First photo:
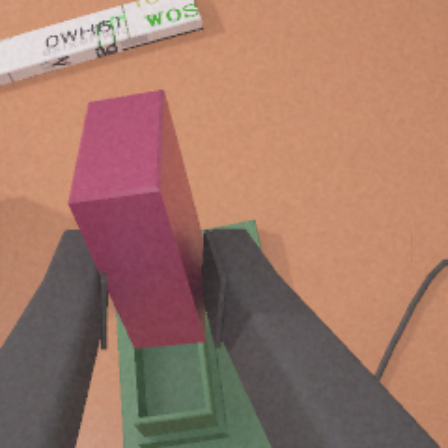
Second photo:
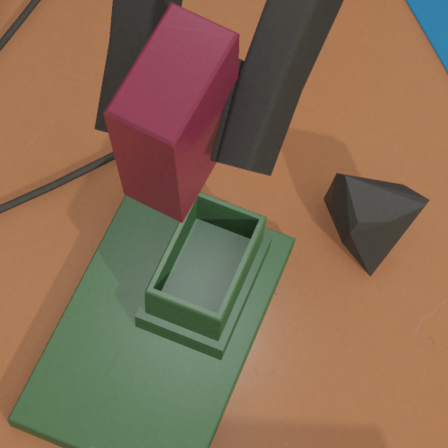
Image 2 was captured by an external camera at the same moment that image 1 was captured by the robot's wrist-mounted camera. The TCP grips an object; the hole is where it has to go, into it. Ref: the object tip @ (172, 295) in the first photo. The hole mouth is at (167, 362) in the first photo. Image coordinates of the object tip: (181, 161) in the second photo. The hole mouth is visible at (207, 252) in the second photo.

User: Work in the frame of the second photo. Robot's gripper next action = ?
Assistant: Tilt the object's rear end 3° right and 9° away from the camera, pivoting on its tip. Twist it 5° counterclockwise, as seen from its rear end. Move the object 7.6 mm right and 3.0 mm toward the camera. Then slide it straight in.
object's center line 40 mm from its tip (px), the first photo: (124, 155)
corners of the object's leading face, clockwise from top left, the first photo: (144, 254), (202, 247), (203, 341), (138, 347)
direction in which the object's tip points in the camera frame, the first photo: [0.27, 0.77, 0.59]
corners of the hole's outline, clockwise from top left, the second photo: (197, 195), (259, 219), (217, 313), (153, 288)
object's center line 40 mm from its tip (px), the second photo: (173, 79)
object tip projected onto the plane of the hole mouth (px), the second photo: (178, 240)
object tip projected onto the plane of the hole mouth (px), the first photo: (197, 359)
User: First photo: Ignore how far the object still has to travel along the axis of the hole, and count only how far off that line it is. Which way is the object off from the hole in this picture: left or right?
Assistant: right
